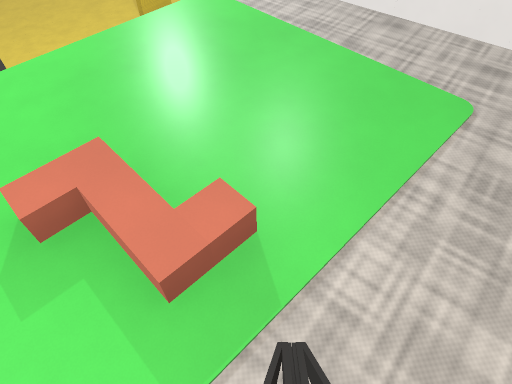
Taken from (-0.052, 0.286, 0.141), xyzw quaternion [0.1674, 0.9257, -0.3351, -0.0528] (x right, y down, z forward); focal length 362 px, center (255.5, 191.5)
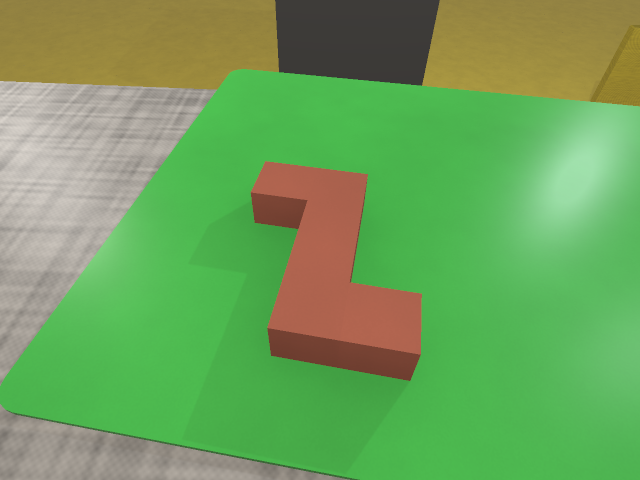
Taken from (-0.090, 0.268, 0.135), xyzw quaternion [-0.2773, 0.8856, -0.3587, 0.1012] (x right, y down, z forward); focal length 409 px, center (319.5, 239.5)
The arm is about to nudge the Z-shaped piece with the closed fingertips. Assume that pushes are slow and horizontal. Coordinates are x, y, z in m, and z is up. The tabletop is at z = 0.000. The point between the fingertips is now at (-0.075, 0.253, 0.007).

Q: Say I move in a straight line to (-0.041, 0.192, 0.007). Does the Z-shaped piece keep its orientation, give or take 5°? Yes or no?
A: Yes

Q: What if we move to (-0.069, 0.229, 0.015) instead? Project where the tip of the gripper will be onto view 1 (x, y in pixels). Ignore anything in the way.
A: (252, 286)

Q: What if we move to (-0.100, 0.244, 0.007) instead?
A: (343, 303)

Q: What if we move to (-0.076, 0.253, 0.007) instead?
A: (293, 347)
